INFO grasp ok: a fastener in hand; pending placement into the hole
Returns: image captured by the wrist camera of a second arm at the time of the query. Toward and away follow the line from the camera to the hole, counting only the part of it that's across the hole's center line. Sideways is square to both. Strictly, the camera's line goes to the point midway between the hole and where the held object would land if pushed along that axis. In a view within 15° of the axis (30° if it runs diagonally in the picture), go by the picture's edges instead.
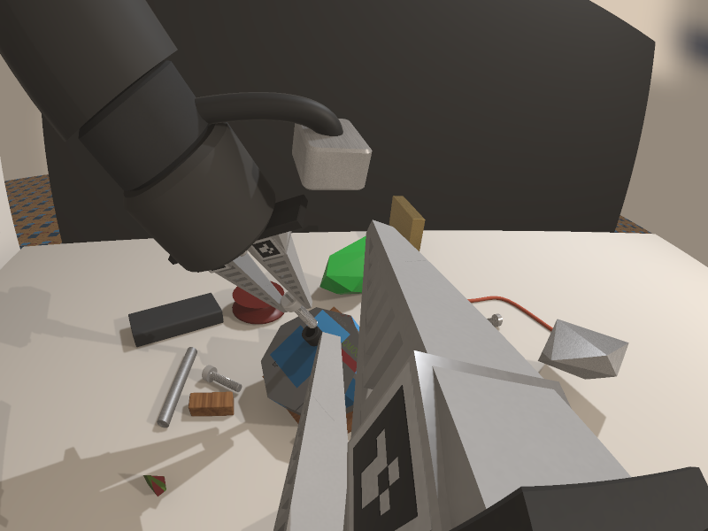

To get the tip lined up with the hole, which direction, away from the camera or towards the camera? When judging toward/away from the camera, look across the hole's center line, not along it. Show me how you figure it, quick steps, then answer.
Tip at (313, 324), hole at (309, 331)
Gap along the axis ≈ 0.2 mm
Pushed straight in, it lands at (313, 324)
Its miss has a component of 3.1 px away from the camera
Scale that way ≈ 0.98 px/mm
Offset = 3.1 / 0.98 = 3.2 mm
Answer: towards
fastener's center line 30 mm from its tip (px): (294, 303)
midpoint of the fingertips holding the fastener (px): (297, 307)
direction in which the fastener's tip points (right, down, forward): [0.38, 0.60, 0.71]
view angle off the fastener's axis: 41°
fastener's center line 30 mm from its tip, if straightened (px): (294, 303)
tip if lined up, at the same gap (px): (309, 331)
